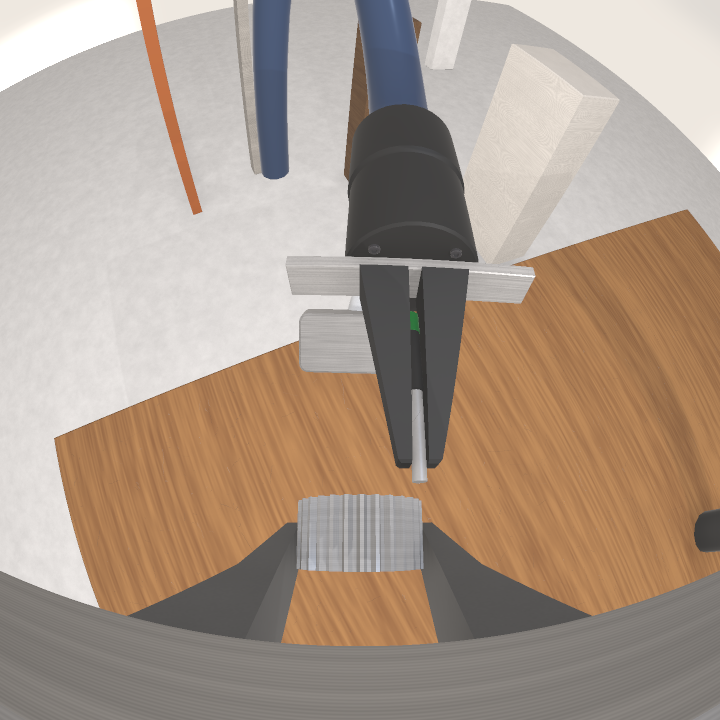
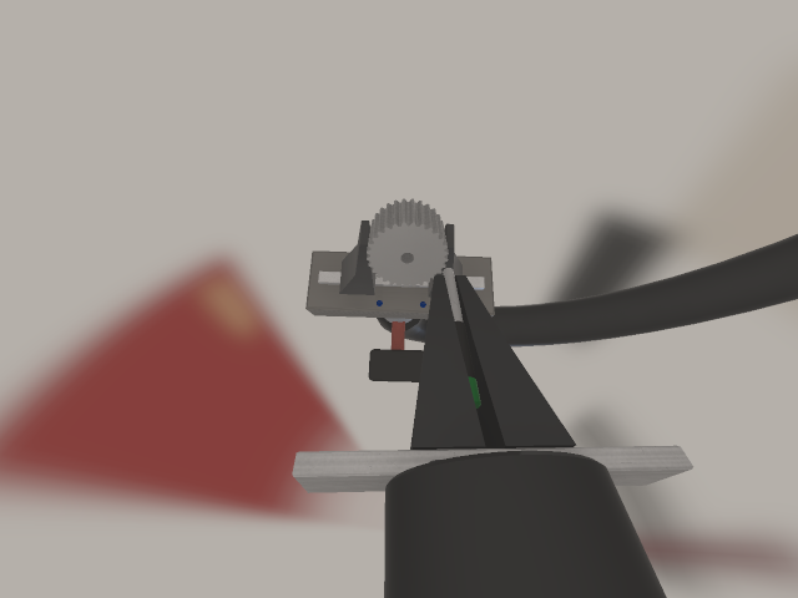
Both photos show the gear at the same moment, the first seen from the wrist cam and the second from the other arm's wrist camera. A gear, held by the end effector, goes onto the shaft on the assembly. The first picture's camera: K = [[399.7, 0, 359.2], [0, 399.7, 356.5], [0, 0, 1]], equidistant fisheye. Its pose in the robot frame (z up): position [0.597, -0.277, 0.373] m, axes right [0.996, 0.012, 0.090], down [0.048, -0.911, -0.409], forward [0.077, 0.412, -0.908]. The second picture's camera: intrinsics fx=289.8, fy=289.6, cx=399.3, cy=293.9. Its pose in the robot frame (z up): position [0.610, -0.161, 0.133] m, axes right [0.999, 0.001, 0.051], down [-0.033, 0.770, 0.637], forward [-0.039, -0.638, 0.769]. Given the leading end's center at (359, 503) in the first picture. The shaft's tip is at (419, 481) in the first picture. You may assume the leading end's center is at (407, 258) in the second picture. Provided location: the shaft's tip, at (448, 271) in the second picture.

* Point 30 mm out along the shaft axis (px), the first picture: (422, 568)
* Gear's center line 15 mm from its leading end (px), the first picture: (359, 547)
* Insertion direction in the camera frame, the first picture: [0.00, -0.88, 0.48]
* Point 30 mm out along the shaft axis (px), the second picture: (442, 237)
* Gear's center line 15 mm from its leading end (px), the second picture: (407, 241)
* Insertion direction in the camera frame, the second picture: [0.00, 0.72, -0.70]
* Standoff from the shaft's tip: 7 mm
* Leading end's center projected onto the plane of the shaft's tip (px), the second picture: (407, 267)
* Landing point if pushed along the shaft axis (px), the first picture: (359, 483)
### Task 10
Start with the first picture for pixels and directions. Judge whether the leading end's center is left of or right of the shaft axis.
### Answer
Left
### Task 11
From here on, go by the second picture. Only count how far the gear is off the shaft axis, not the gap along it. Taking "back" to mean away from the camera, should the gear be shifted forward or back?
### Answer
back
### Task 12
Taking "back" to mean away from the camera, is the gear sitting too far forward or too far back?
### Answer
too far forward
